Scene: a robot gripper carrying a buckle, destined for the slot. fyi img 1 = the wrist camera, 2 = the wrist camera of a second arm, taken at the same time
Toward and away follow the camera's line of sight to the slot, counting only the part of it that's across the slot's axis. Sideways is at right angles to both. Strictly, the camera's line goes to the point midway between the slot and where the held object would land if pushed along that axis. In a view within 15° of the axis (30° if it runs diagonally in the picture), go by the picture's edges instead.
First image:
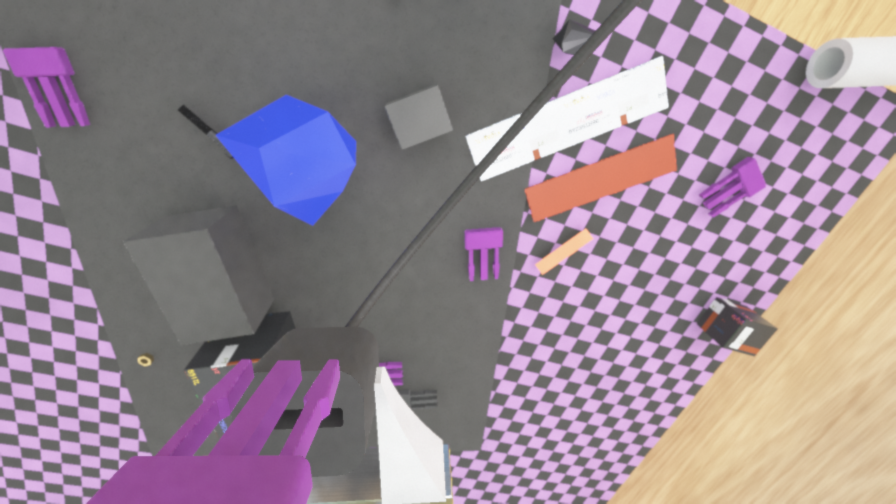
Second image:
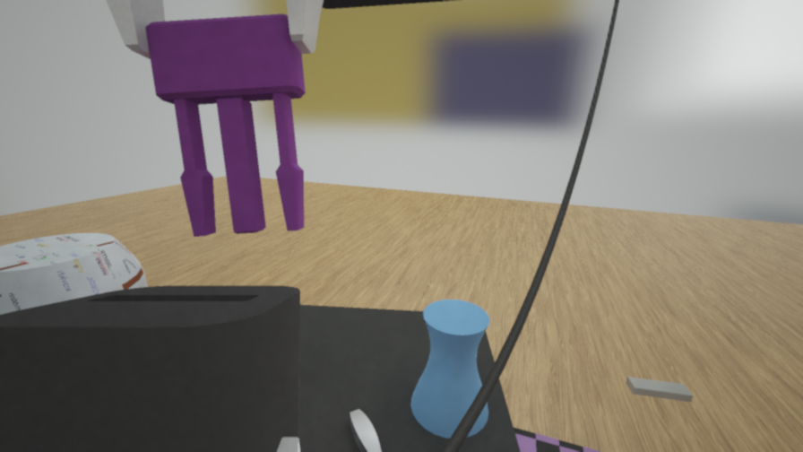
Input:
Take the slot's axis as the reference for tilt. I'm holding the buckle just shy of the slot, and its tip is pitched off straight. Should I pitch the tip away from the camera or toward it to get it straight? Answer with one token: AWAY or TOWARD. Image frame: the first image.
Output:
AWAY
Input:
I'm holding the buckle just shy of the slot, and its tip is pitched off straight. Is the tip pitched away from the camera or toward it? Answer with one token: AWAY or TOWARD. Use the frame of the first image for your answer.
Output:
TOWARD
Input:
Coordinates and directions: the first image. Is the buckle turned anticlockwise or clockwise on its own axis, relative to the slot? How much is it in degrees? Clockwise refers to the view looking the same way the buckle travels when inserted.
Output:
0°
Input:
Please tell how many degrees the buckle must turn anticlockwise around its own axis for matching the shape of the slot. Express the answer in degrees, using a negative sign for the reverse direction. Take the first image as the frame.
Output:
0
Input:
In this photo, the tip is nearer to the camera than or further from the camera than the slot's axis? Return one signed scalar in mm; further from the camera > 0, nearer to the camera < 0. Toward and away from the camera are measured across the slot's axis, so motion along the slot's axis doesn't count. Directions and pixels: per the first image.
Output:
-18.9
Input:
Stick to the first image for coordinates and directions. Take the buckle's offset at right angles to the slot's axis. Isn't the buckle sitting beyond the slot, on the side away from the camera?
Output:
No
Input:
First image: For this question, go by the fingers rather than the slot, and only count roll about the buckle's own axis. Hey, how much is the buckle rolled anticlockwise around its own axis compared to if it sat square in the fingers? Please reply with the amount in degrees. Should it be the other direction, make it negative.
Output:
0
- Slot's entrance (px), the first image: [294, 419]
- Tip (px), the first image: [290, 368]
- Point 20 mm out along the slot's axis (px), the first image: [265, 468]
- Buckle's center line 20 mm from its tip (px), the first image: [251, 429]
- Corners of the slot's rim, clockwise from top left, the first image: [244, 411], [342, 407], [343, 426], [245, 430]
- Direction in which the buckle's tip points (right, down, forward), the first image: [-0.01, -0.30, 0.96]
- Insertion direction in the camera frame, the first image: [-0.07, -0.14, 0.99]
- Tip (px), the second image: [250, 231]
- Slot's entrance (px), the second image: [176, 298]
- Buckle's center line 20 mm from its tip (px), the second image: [239, 143]
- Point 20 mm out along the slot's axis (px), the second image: [177, 182]
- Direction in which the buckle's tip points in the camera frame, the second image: [0.06, 0.99, 0.14]
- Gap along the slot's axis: 11.5 mm
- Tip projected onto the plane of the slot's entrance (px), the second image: [250, 281]
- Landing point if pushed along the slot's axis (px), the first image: [305, 350]
